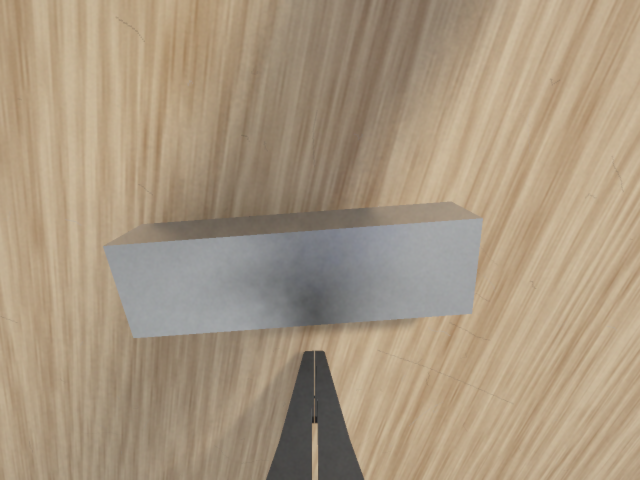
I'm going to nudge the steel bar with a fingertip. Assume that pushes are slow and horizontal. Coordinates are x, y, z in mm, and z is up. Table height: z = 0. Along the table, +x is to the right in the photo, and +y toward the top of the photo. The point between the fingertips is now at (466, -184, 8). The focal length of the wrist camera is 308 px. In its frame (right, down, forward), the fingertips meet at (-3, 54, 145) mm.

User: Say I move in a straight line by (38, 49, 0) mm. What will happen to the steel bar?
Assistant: It slides, and turns counterclockwise by about 15° (seen from above).

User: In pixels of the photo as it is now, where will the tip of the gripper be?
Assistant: (404, 256)

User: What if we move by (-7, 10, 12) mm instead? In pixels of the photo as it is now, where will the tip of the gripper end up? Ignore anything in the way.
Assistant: (297, 354)
